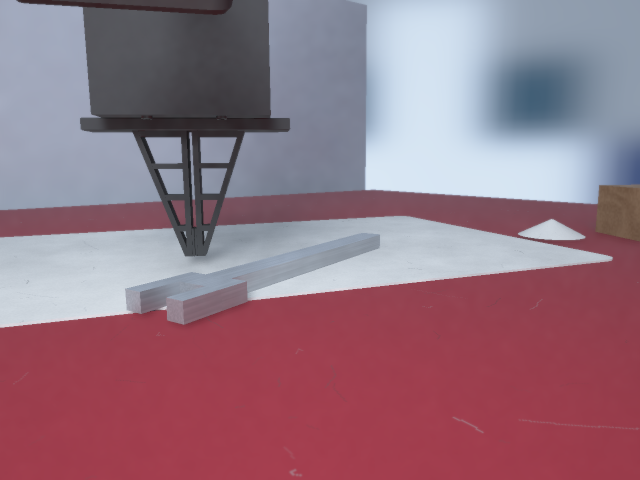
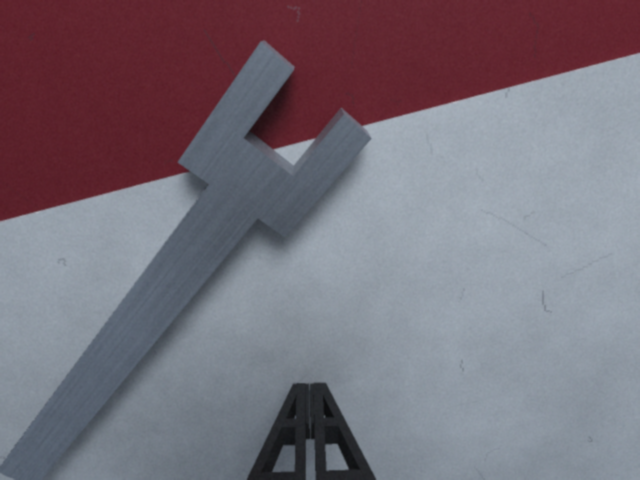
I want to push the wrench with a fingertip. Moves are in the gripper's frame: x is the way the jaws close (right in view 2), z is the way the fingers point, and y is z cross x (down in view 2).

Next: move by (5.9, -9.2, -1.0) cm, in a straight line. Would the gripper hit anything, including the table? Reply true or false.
false
